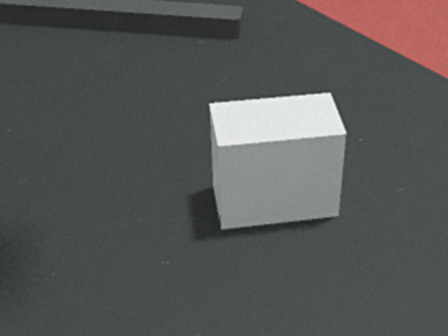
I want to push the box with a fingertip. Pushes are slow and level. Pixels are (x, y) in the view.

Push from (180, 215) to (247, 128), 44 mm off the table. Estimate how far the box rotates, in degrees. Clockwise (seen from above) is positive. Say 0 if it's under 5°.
45

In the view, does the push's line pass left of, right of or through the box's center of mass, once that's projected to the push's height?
Left of it

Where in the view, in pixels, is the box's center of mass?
(275, 161)

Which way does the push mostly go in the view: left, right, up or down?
up
